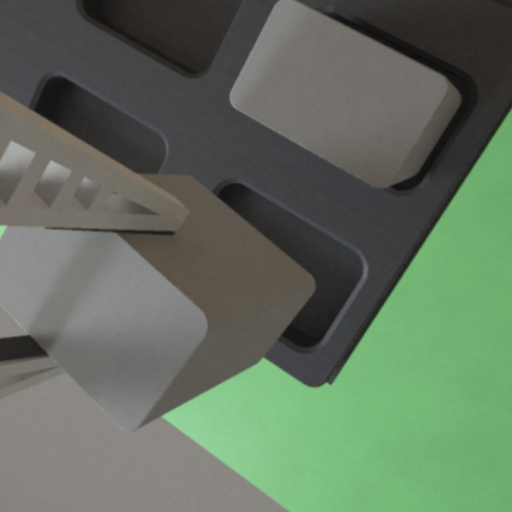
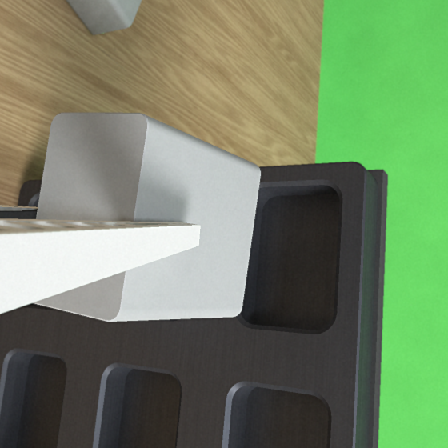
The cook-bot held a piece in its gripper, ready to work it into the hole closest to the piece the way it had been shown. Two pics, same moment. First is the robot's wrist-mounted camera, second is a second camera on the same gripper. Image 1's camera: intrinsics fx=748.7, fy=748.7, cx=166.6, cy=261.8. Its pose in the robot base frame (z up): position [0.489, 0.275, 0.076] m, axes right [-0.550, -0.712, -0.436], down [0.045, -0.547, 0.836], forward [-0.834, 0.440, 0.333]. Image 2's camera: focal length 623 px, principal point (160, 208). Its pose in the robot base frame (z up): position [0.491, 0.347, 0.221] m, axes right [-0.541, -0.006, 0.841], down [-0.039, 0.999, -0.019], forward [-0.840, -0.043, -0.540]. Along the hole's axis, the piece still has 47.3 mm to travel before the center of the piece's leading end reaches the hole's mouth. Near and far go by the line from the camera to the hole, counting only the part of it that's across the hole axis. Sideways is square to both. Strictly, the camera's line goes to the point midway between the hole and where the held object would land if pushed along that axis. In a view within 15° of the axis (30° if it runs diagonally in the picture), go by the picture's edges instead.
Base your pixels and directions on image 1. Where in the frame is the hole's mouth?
(268, 265)

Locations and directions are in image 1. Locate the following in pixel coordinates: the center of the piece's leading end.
(218, 269)

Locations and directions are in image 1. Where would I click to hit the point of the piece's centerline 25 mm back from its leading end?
(170, 280)

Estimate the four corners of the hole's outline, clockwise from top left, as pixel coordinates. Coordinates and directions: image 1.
(226, 175), (371, 262), (311, 357), (176, 268)

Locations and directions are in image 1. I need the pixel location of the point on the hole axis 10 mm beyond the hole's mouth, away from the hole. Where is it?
(259, 271)

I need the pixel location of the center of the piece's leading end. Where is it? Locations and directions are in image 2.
(208, 235)

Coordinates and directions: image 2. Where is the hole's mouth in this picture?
(286, 254)

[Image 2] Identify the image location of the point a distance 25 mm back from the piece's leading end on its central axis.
(163, 226)

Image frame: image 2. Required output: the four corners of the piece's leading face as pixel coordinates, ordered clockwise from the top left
(179, 159), (262, 163), (241, 319), (158, 301)

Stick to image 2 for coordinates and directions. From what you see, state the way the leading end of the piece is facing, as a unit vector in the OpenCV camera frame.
[0.54, 0.13, 0.83]

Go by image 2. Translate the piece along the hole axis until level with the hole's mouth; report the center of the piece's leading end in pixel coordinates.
(270, 260)

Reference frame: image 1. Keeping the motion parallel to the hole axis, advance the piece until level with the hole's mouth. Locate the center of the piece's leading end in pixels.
(271, 244)

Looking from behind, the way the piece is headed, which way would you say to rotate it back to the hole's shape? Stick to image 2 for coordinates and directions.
Counterclockwise.

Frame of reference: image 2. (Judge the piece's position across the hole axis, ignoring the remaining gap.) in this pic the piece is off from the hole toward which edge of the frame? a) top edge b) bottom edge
b

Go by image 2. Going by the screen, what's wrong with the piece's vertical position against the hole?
It's low

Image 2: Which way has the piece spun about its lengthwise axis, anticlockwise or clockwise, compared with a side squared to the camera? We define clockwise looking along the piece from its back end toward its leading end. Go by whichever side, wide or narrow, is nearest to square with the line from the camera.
Anticlockwise

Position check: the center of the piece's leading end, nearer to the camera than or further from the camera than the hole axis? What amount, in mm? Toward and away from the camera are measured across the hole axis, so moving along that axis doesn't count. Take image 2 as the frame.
Further, 4.8 mm

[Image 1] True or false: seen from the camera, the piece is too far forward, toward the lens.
True

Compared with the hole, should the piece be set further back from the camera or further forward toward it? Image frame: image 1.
Further back
